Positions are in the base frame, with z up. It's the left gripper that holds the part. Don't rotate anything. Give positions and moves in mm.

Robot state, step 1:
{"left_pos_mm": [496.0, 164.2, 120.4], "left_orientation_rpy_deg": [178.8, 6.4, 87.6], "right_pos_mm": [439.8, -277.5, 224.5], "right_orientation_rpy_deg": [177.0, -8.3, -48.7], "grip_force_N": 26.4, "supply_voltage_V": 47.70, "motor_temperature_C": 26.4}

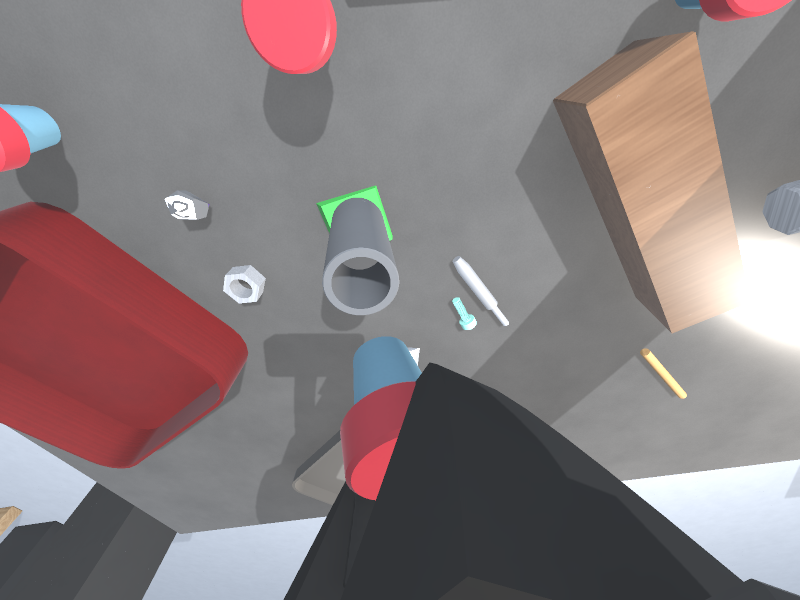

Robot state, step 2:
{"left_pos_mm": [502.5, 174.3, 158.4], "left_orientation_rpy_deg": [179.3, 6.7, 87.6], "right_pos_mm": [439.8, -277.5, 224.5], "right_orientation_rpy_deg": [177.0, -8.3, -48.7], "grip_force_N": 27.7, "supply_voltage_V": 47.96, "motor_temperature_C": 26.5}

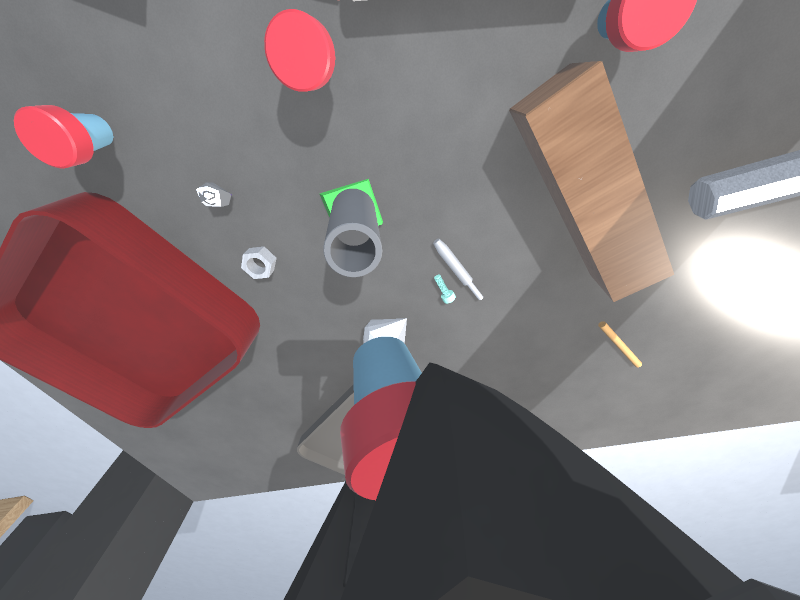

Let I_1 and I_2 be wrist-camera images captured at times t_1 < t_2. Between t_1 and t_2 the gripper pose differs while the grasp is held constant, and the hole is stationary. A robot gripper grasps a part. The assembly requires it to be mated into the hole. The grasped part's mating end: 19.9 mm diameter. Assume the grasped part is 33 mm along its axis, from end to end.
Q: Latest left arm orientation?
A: [179.3, 6.7, 87.6]
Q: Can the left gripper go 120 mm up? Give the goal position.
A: [502.5, 174.3, 278.4]
